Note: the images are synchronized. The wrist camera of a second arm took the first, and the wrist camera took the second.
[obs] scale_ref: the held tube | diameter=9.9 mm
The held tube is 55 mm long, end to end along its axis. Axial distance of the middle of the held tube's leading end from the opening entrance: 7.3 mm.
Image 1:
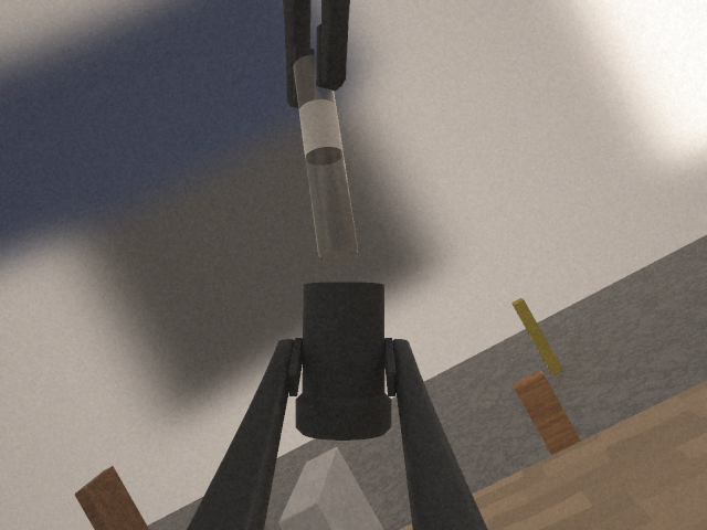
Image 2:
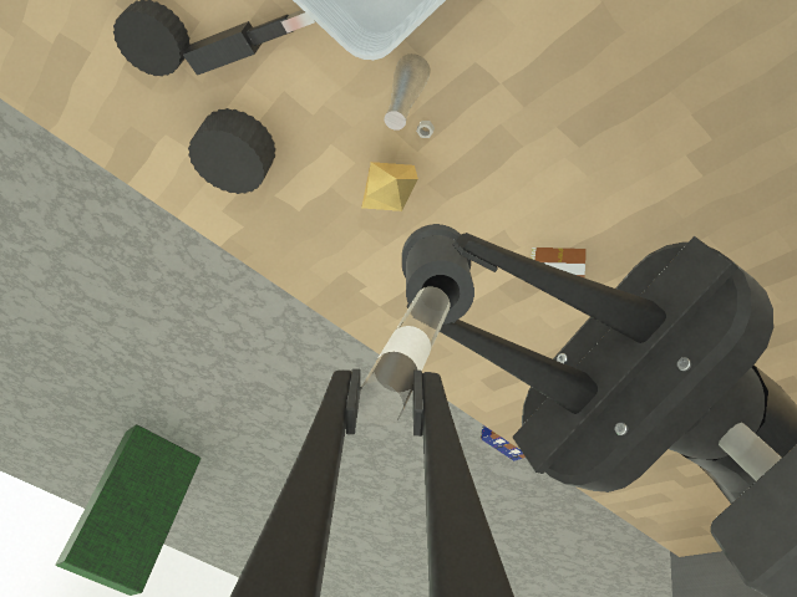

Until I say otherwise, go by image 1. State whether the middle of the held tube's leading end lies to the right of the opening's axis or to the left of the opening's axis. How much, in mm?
1 mm left
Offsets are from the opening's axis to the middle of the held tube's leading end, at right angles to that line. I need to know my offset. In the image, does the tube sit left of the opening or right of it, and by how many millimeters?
Left of it, 1 mm
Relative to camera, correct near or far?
Near
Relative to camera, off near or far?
Far
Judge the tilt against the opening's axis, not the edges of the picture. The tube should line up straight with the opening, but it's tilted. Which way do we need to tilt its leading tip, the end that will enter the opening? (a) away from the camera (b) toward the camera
a
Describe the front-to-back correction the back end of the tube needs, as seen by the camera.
Leaning toward the camera
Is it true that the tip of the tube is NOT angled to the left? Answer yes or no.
yes
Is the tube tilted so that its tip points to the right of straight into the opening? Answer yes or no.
yes
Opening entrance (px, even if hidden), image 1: (343, 284)
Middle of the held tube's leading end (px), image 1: (338, 255)
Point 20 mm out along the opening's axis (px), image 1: (343, 203)
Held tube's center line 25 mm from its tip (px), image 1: (325, 164)
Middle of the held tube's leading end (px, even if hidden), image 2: (432, 302)
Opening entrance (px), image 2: (440, 293)
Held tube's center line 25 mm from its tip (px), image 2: (412, 341)
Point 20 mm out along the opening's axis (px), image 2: (443, 321)
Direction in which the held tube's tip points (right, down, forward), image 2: [0.24, -0.37, 0.90]
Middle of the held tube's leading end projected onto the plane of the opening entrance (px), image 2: (431, 292)
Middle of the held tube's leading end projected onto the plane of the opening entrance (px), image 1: (338, 285)
